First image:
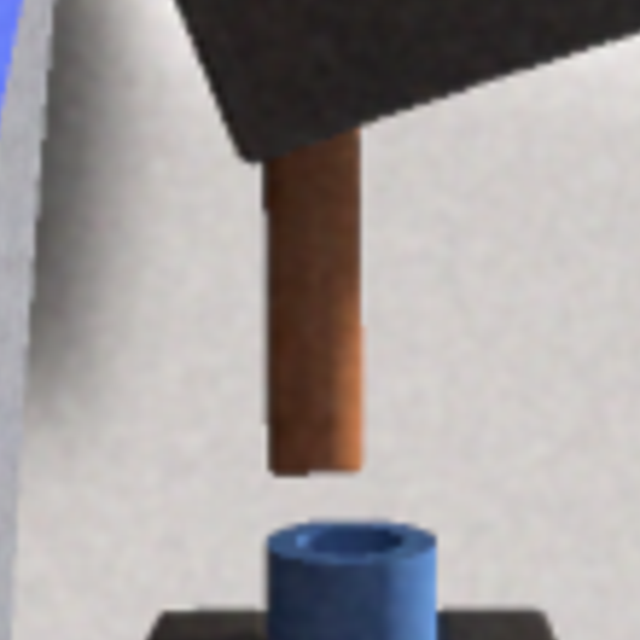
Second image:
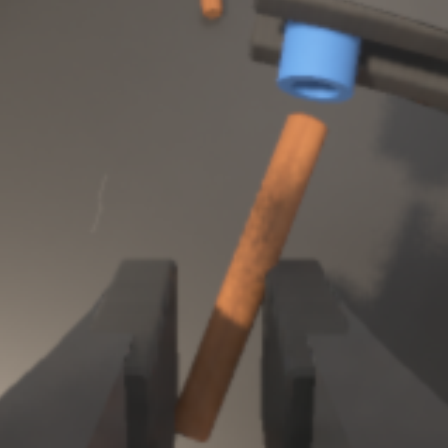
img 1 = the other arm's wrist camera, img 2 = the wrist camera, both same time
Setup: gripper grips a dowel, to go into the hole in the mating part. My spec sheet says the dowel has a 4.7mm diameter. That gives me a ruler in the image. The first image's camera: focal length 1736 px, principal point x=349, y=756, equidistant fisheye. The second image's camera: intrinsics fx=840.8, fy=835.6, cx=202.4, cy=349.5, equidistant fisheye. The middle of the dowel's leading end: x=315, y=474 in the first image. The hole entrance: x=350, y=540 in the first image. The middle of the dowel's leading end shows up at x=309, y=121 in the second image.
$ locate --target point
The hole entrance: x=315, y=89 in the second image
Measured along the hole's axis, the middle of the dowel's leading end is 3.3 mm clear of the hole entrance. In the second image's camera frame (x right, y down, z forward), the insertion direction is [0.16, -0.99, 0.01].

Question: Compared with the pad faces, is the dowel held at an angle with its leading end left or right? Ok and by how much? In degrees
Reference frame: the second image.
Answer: right, 21°
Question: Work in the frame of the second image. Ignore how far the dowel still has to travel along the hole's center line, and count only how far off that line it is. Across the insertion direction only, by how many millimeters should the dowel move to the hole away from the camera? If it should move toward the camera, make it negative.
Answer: -2 mm
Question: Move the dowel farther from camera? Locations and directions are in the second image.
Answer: No
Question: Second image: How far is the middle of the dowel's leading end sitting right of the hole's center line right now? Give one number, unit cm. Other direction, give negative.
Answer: 0.0
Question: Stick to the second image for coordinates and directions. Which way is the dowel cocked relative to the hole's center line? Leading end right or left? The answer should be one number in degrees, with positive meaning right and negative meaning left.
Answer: 12
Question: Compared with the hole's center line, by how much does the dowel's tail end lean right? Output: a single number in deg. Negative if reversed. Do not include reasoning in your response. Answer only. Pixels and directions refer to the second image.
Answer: -12
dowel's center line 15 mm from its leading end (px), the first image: x=311, y=167
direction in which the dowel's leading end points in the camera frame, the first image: [0.01, 0.98, 0.18]
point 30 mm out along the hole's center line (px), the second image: x=273, y=357
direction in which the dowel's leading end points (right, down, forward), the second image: [0.36, -0.93, -0.01]
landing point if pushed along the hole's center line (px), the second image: x=313, y=94
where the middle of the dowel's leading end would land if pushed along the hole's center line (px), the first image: x=316, y=540
